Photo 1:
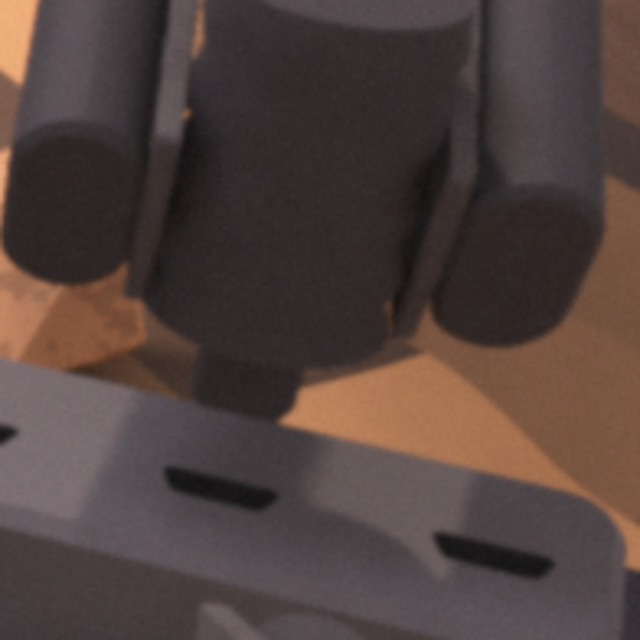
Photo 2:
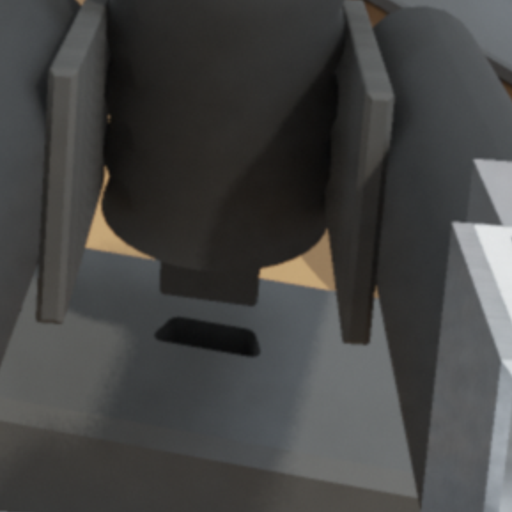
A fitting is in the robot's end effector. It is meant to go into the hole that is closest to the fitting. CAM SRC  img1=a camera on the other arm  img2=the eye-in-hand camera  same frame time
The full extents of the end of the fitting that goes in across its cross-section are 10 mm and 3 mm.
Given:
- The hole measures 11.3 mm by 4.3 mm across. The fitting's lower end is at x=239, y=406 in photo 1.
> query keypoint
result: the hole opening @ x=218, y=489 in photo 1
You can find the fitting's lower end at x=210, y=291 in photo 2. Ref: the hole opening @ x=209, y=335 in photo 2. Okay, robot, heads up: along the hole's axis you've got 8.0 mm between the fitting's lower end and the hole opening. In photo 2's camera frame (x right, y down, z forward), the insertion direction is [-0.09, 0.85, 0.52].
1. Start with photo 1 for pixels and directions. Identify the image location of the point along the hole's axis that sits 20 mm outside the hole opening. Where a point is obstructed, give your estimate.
x=261, y=306
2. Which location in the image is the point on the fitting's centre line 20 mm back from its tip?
x=287, y=215
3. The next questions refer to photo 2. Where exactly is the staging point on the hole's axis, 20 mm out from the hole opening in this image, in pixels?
x=221, y=181
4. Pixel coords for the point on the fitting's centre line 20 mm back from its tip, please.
x=219, y=128
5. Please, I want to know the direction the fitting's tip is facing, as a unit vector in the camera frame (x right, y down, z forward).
[-0.07, 0.85, 0.52]
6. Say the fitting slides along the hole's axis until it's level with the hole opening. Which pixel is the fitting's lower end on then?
x=205, y=350
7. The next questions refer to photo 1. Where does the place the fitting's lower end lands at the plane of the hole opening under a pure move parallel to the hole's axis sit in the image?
x=222, y=476
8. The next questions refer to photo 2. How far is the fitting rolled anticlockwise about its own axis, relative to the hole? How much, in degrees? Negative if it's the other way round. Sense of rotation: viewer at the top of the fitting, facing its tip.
2
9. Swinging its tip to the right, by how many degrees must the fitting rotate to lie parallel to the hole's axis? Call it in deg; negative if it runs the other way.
-1
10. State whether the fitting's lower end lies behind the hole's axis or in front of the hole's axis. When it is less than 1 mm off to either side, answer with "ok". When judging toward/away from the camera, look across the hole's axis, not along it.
In front
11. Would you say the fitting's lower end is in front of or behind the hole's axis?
In front
